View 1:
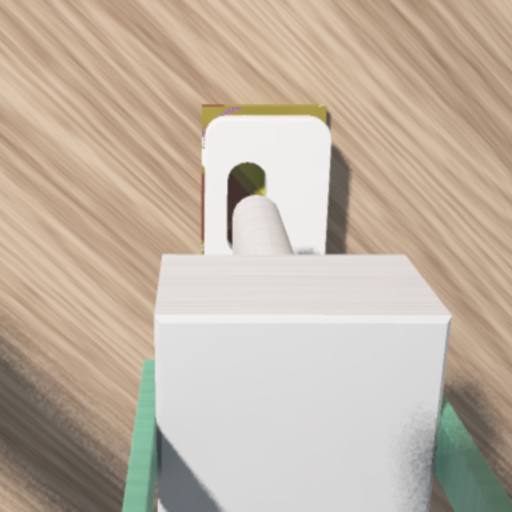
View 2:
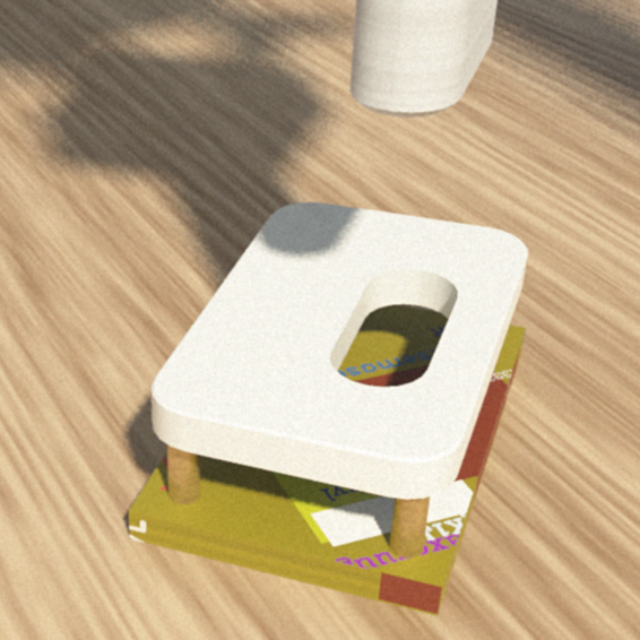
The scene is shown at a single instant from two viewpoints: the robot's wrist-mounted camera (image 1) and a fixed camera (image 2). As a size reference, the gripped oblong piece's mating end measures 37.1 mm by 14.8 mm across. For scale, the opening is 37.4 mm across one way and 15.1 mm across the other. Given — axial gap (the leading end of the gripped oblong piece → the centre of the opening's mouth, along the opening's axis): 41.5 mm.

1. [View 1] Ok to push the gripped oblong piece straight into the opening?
Yes. It's lined up and straight, so guide it straight in.
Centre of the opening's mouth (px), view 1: (246, 209)
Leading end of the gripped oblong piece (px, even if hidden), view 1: (255, 249)
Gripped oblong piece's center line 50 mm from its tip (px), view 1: (270, 321)
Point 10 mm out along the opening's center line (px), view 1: (248, 218)
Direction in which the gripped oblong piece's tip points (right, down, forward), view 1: [0.01, -0.28, 0.96]
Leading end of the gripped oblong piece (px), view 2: (422, 71)
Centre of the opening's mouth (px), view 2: (396, 324)
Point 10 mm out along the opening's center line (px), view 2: (402, 268)
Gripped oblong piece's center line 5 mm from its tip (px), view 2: (426, 36)
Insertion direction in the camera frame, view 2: [0.03, 0.81, 0.59]
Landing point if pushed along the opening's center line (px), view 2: (396, 323)
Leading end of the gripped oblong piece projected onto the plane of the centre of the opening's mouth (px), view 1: (246, 209)
